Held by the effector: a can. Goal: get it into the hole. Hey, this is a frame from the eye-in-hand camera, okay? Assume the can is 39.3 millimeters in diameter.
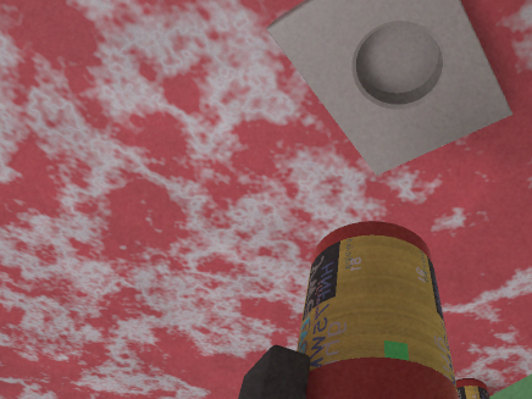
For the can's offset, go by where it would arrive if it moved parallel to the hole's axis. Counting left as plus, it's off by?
14.2 mm
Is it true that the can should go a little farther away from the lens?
No
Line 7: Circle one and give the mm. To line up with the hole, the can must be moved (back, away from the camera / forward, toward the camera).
Forward, toward the camera, 36.1 mm
